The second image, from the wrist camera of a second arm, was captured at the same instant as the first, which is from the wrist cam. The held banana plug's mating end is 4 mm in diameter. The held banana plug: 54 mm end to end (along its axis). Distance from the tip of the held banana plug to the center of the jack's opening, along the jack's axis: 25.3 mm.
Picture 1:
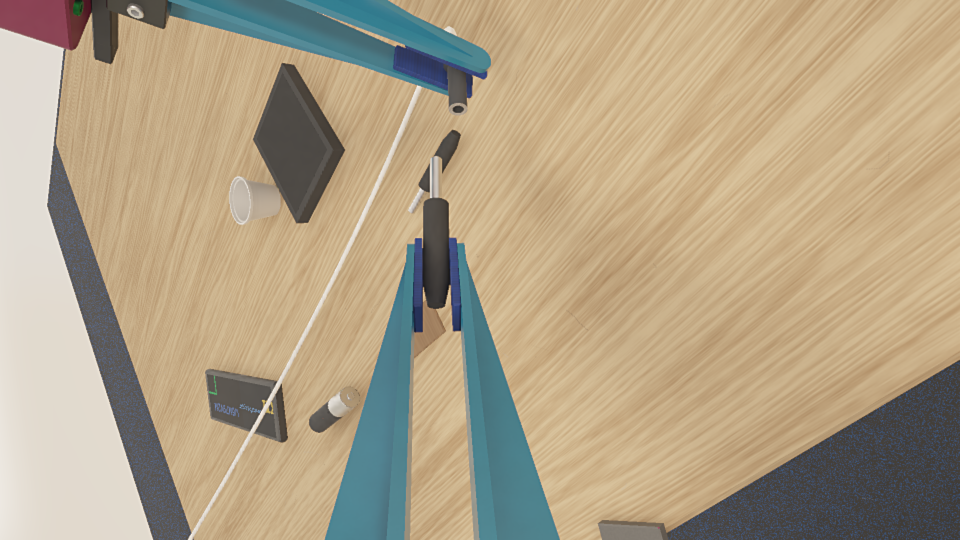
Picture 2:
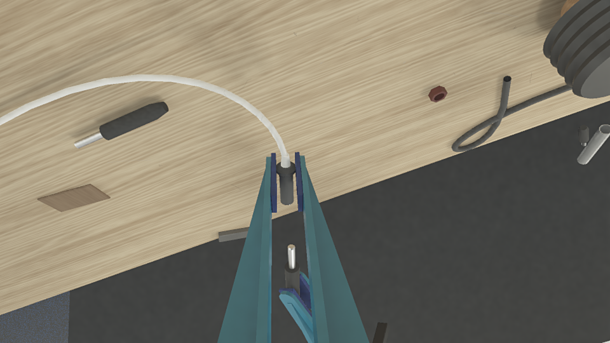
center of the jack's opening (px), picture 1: (458, 109)
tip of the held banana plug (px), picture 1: (436, 158)
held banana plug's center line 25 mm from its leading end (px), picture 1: (436, 223)
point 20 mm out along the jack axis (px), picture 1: (460, 154)
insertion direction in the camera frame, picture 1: [-0.05, -0.91, 0.40]
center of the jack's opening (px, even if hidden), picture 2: (287, 200)
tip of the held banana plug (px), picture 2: (291, 246)
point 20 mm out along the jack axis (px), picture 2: (288, 225)
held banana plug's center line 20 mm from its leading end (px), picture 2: (292, 268)
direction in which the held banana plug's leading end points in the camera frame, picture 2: [0.00, -0.77, -0.64]
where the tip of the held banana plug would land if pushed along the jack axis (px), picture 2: (290, 214)
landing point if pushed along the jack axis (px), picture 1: (434, 99)

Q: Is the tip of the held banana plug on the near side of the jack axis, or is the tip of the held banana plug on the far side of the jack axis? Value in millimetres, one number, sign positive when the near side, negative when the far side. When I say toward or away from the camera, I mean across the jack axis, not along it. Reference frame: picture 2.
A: 10

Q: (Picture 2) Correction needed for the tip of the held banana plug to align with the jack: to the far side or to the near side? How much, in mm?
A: 10 mm to the far side

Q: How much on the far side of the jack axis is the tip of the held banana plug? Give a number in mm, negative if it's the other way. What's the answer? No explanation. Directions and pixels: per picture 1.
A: -6

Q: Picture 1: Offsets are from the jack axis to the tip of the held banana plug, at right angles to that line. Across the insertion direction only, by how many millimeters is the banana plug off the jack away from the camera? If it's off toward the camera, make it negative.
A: -6 mm
